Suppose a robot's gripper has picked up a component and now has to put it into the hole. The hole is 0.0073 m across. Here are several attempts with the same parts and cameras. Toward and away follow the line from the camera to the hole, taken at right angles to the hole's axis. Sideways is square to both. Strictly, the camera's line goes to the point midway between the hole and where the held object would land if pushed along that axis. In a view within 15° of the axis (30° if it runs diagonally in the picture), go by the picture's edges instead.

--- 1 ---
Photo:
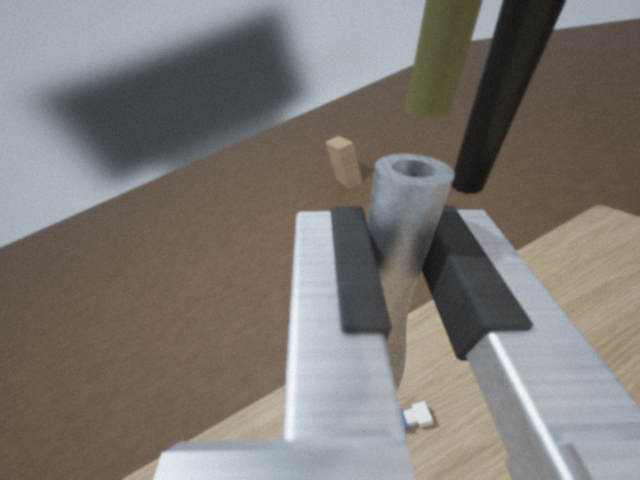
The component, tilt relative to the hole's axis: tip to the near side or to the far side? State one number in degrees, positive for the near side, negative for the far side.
0
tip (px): (427, 111)
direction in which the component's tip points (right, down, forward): [0.00, 0.79, 0.62]

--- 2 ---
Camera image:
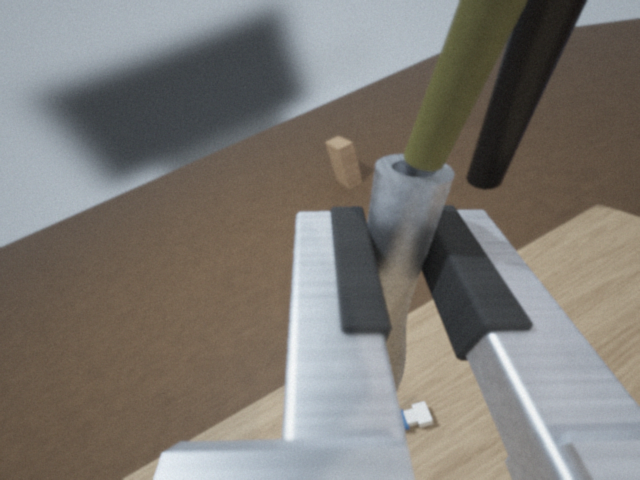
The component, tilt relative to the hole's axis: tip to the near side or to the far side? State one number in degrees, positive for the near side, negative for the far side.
-7
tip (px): (423, 159)
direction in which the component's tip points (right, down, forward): [-0.08, 0.67, 0.74]

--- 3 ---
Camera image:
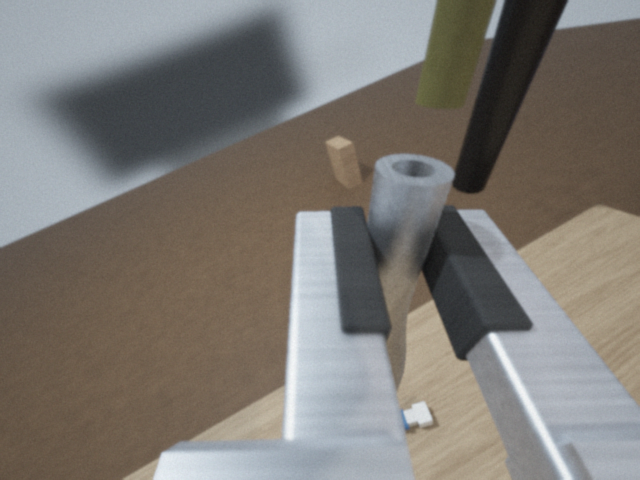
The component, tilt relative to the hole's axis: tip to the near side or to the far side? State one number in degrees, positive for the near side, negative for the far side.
0
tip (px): (439, 103)
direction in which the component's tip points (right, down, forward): [0.00, 0.79, 0.62]

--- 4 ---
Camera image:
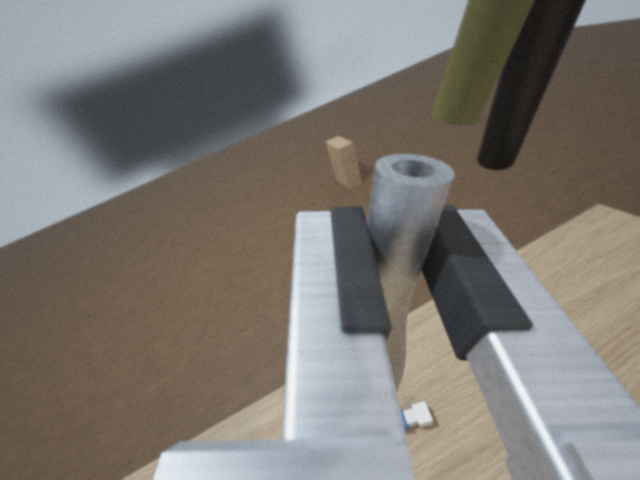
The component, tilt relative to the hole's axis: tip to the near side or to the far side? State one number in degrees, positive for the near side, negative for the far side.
-9
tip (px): (454, 115)
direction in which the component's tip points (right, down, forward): [-0.01, 0.67, 0.74]

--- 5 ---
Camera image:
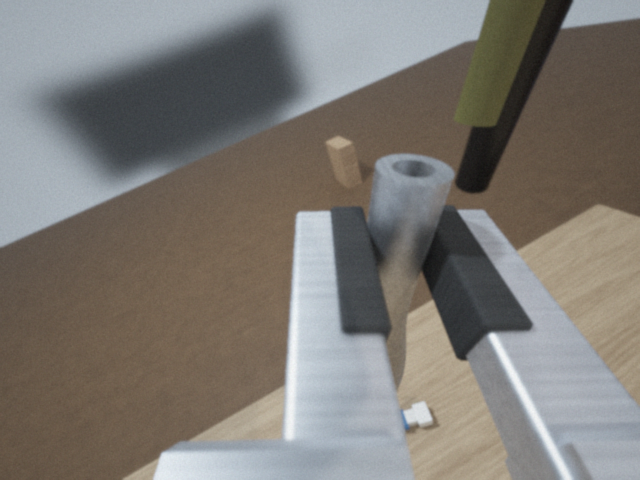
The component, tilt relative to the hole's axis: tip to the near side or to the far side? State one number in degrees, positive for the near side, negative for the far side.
0
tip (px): (474, 121)
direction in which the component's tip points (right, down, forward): [0.00, 0.79, 0.62]

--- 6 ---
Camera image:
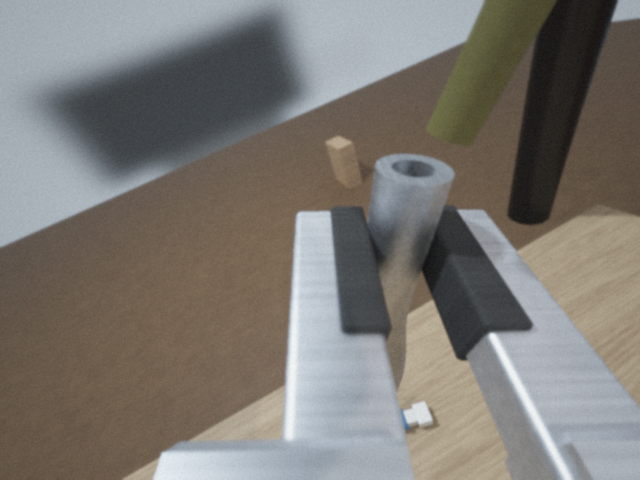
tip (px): (448, 136)
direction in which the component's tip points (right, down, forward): [-0.20, 0.75, 0.63]

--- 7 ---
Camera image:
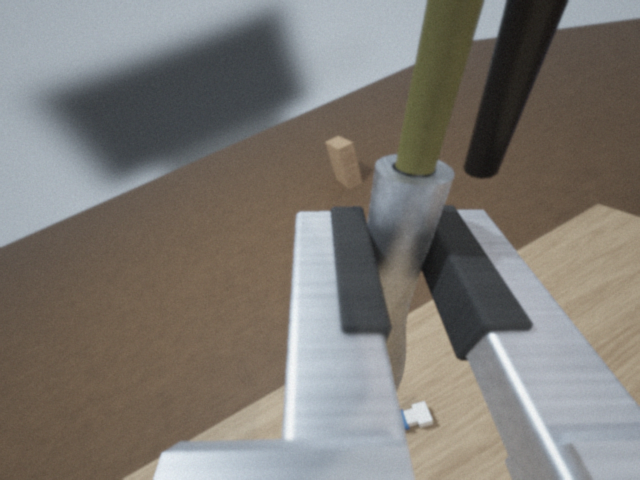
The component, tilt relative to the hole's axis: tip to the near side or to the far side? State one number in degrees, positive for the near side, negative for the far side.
0
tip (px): (415, 166)
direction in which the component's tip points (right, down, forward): [0.00, 0.79, 0.62]

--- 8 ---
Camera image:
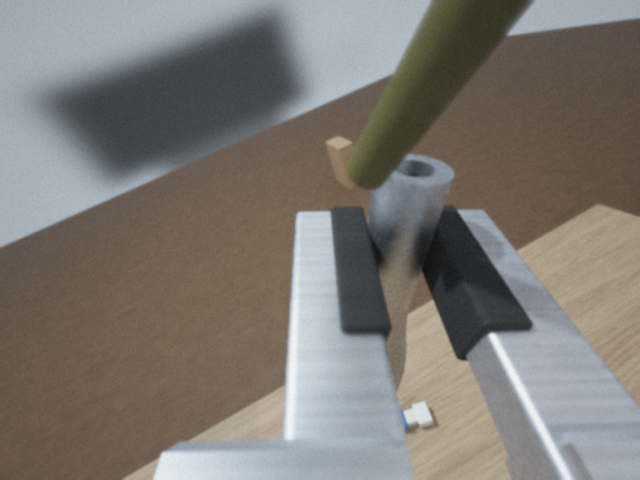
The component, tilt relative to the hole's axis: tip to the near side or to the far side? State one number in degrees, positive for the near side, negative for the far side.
-25
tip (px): (366, 171)
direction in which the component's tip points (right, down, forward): [-0.23, 0.37, 0.90]
